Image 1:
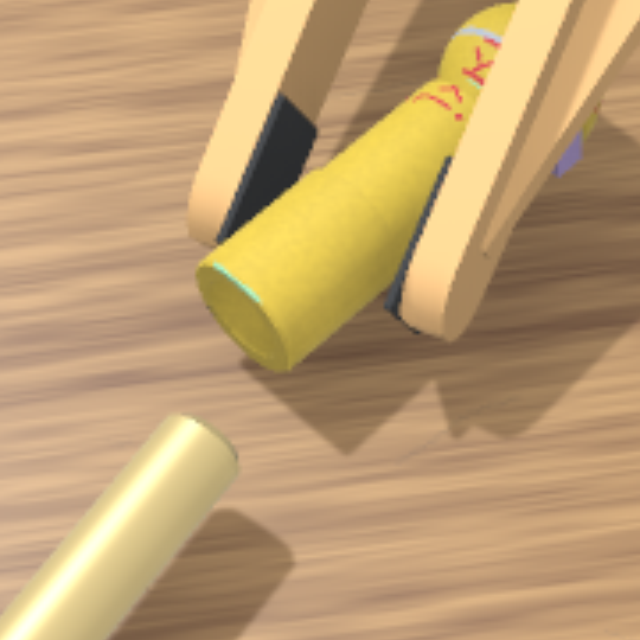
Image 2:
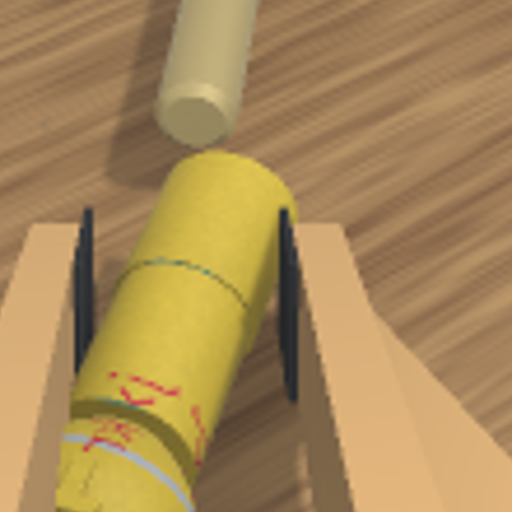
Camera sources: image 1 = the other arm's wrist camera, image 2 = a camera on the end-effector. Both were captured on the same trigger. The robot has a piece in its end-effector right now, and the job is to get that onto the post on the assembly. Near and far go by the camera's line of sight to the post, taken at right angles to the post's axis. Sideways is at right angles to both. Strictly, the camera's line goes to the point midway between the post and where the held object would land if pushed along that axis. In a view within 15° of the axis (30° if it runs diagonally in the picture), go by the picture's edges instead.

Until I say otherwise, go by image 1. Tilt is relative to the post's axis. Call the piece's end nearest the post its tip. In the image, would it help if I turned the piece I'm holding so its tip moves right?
Yes
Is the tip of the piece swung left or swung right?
It's swung left.
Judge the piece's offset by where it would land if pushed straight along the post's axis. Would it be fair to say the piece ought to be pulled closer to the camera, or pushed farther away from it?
pulled
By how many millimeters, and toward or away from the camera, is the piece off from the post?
2 mm away from the camera.
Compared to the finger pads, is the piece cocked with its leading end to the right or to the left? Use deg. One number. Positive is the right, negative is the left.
-18
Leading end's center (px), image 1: (241, 319)
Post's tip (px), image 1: (209, 437)
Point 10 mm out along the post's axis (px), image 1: (278, 353)
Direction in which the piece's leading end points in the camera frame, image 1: [-0.70, 0.63, -0.33]
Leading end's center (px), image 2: (232, 203)
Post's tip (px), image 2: (194, 121)
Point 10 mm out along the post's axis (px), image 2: (180, 192)
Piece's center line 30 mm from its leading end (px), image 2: (115, 472)
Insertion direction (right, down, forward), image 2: [0.13, -0.56, 0.82]
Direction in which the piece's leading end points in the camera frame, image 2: [0.31, -0.55, 0.77]
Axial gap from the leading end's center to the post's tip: 11 mm
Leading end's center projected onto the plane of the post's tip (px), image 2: (245, 124)
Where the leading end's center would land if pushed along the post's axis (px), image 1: (164, 411)
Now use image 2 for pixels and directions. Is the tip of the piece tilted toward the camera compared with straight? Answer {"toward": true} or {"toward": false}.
{"toward": true}
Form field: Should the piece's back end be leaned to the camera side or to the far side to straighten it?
The back end should be leaned 3° to the camera side.
